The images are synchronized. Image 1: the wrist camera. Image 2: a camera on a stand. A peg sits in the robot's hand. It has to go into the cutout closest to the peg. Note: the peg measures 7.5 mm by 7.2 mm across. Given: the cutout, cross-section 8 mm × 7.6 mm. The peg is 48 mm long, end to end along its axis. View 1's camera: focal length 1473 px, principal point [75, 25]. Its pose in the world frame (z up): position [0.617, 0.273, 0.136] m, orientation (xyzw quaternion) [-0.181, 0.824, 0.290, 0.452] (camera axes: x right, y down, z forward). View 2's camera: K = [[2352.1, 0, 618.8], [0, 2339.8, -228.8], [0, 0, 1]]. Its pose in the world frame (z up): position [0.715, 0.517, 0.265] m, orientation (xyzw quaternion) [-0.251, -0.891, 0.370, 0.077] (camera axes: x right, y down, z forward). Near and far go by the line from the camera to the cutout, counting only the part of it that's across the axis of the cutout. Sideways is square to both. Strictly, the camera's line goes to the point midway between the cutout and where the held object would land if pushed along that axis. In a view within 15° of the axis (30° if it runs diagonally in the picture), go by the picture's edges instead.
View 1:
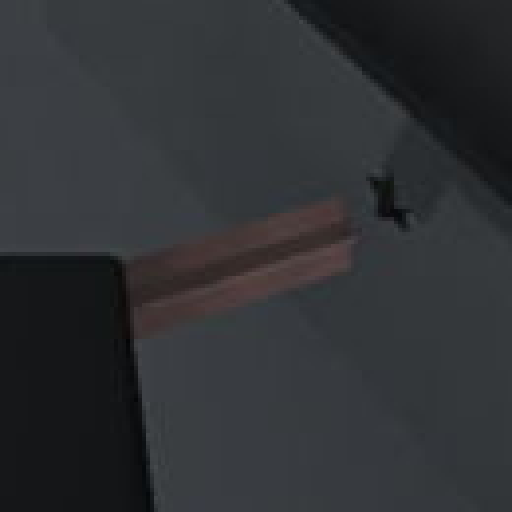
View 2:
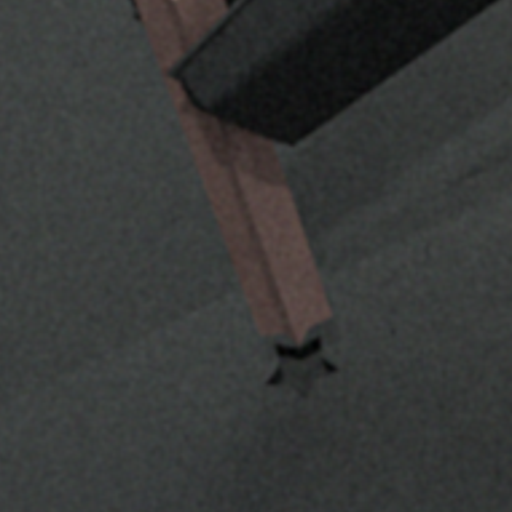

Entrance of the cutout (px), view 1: [391, 199]
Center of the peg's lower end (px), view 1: [338, 230]
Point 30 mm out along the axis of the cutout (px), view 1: [156, 312]
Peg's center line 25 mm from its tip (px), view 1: [140, 293]
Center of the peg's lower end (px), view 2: [295, 318]
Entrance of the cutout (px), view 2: [301, 366]
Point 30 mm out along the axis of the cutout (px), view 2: [255, 204]
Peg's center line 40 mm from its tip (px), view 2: [195, 36]
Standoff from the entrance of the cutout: 8.0 mm
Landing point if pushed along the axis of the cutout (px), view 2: [306, 359]
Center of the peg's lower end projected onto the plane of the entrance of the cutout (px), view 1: [397, 202]
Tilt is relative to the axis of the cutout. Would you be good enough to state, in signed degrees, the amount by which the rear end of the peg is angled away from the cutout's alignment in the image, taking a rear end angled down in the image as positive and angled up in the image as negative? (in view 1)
-6°
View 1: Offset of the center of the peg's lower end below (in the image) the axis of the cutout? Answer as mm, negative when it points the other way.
+0.5
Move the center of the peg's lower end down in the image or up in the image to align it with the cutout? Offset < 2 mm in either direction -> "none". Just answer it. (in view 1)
none
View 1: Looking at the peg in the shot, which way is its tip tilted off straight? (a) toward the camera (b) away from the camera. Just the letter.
b
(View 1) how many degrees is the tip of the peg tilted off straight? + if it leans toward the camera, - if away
-9°
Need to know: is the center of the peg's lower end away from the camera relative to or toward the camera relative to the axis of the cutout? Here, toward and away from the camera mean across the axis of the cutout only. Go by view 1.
Toward
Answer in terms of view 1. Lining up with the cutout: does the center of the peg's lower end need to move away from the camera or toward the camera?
Away
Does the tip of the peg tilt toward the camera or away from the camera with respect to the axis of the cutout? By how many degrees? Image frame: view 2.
Toward, 10 degrees
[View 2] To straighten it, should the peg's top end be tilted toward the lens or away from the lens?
Toward the lens, 10 degrees.
